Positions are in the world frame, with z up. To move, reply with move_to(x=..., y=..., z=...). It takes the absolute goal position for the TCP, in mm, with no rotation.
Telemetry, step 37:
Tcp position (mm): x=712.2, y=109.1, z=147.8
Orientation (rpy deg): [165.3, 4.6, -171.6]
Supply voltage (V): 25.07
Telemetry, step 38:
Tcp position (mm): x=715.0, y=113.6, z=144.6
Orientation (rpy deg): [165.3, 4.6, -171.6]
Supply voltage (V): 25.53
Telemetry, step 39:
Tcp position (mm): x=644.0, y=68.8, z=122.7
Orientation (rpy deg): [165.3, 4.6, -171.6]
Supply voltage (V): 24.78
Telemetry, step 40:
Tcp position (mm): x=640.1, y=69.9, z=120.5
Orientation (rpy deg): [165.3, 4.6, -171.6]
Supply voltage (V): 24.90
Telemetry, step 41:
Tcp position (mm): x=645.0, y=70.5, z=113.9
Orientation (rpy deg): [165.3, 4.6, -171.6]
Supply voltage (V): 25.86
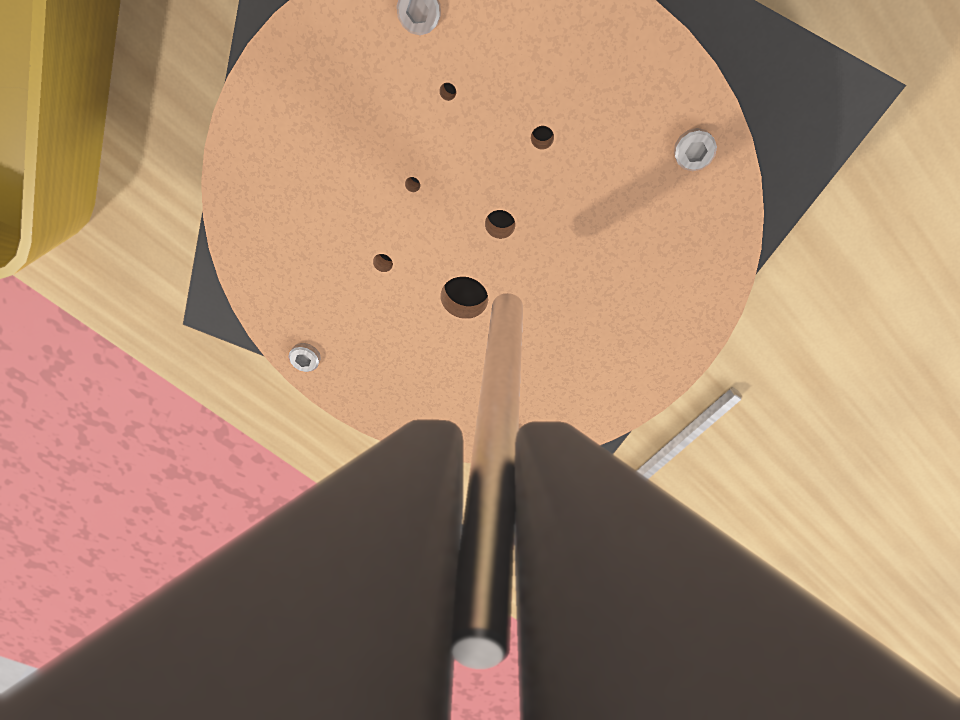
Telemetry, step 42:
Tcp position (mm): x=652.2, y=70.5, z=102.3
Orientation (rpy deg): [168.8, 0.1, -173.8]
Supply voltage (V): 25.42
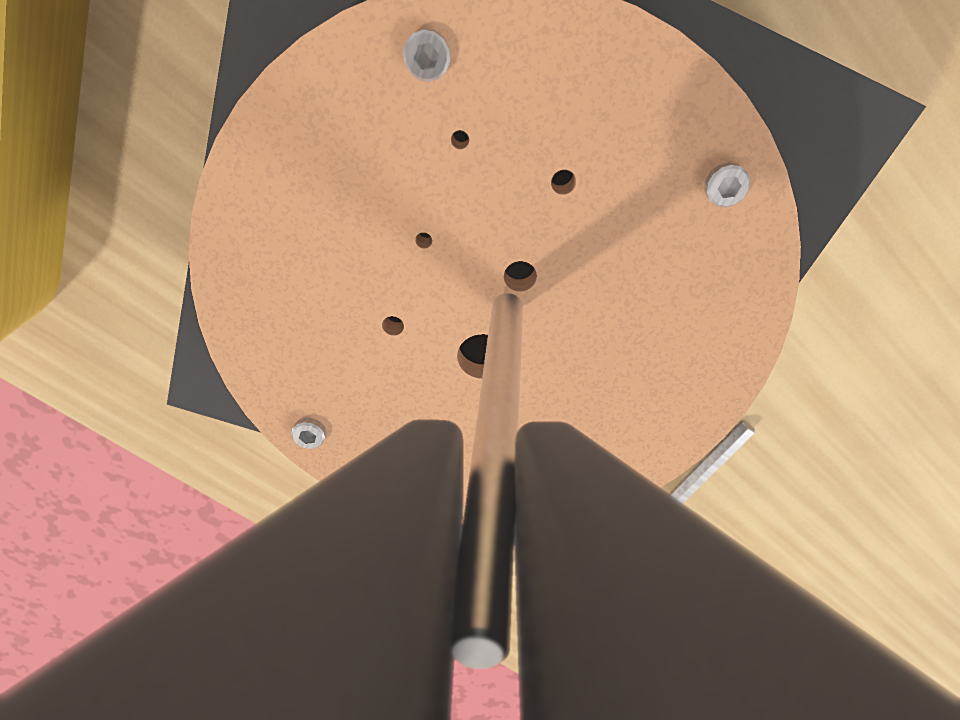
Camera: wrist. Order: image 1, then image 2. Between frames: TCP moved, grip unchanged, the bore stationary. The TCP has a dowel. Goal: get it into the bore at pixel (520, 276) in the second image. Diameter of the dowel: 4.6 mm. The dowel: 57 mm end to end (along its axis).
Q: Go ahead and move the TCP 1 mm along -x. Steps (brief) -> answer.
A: Now at x=652.2, y=70.5, z=102.3
Move by x=-1.0, y=0.0, z=0.0
x: 652.2 - 1.0 = 651.2
y: 70.5 + 0.0 = 70.5
z: 102.3 + 0.0 = 102.3
Final answer: move_to(x=651.2, y=70.5, z=102.3)
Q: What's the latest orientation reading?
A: [168.8, 0.1, -173.8]
